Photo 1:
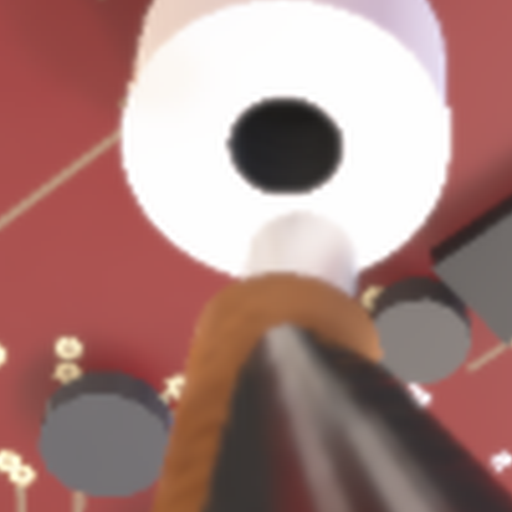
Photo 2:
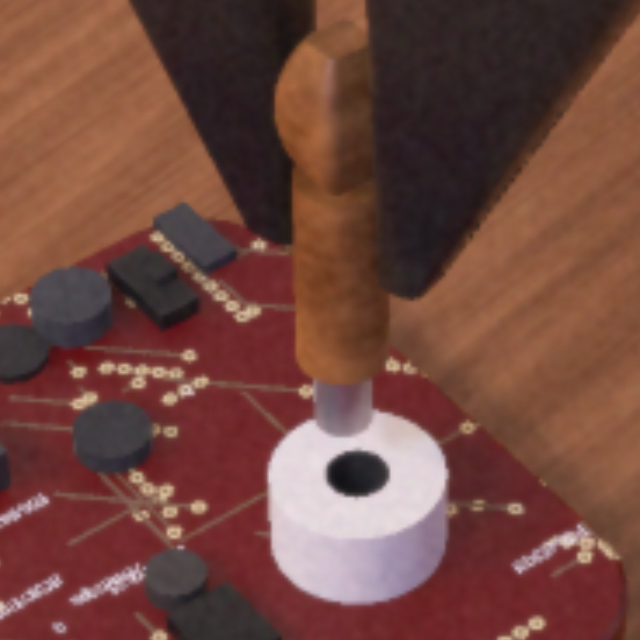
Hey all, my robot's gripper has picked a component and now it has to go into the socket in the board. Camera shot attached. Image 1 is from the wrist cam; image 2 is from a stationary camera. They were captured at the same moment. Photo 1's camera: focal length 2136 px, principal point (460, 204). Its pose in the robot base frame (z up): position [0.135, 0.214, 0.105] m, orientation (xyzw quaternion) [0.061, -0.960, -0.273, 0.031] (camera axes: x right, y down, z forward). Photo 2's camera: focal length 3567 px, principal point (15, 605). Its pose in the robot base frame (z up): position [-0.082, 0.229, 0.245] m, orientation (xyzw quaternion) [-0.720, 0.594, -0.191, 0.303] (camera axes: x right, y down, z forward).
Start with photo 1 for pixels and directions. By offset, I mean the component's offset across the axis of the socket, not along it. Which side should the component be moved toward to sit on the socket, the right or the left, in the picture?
left

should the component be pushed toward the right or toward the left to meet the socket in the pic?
toward the left

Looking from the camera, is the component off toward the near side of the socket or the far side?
Far side

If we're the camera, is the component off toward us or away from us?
away from us

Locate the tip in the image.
(303, 255)

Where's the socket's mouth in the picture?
(285, 147)

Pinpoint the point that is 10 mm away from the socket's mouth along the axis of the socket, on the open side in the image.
(276, 260)

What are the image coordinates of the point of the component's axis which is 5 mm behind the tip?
(292, 317)

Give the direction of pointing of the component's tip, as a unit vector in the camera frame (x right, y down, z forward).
[0.03, -0.52, 0.85]

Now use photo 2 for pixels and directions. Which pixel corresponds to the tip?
(343, 418)

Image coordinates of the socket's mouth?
(357, 473)

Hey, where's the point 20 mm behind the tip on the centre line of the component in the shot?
(341, 238)

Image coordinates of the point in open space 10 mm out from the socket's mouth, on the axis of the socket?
(355, 393)

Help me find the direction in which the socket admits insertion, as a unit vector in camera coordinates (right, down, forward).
[0.08, 0.66, 0.74]

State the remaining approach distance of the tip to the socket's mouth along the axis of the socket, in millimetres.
8.0 mm

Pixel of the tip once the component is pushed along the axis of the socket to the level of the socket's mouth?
(345, 482)

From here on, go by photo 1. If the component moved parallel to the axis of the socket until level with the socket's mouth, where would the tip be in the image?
(309, 165)
